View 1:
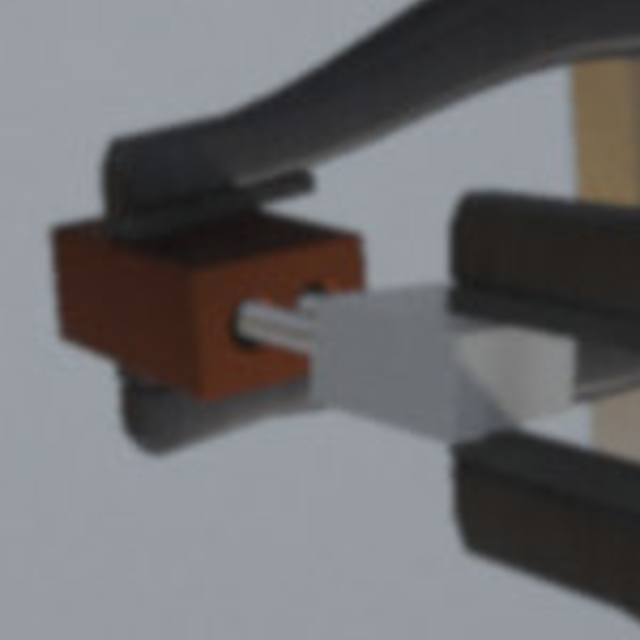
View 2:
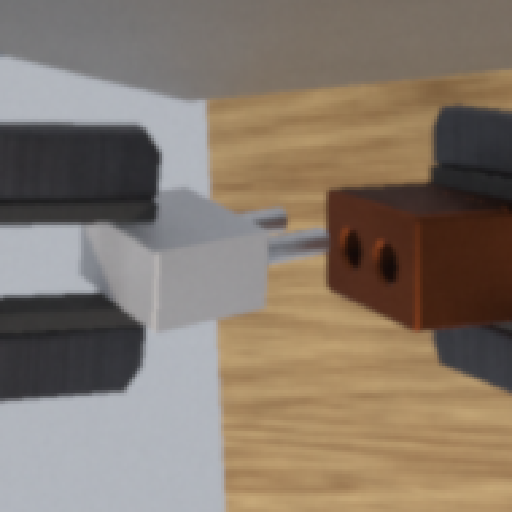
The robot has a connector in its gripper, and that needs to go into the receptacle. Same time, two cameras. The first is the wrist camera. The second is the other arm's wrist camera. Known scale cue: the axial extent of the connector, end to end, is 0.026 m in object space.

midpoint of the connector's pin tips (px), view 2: [300, 229]
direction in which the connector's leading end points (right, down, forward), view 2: [0.85, -0.04, 0.52]
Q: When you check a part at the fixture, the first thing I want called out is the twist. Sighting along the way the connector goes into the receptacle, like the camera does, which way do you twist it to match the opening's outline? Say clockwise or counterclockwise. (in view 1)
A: counterclockwise
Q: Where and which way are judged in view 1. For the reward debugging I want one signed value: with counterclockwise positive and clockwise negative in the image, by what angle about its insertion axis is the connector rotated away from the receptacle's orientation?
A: -9°
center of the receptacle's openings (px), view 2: [367, 256]
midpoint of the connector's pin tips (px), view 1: [279, 314]
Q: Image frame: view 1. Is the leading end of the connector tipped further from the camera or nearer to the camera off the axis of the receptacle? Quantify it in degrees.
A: nearer, 11°
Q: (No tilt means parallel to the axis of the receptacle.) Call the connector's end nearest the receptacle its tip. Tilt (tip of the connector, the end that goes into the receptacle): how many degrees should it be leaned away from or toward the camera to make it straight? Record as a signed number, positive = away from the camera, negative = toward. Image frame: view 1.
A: 11°
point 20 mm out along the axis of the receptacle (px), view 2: [214, 269]
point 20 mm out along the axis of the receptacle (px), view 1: [421, 361]
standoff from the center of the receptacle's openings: 6 mm
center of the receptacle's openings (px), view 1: [286, 316]
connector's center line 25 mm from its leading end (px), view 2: [124, 263]
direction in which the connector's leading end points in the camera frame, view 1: [-0.63, -0.05, 0.77]
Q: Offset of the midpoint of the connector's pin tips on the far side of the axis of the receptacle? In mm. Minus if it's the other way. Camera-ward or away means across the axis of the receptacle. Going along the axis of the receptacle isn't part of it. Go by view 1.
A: -6
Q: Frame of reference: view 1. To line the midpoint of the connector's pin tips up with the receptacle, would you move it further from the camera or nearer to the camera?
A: further
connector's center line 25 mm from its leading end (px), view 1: [504, 373]
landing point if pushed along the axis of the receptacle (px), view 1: [240, 301]
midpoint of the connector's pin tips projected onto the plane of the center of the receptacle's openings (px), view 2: [345, 226]
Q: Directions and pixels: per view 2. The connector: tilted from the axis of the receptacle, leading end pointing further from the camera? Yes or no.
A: yes
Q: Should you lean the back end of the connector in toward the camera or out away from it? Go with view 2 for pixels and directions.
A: away
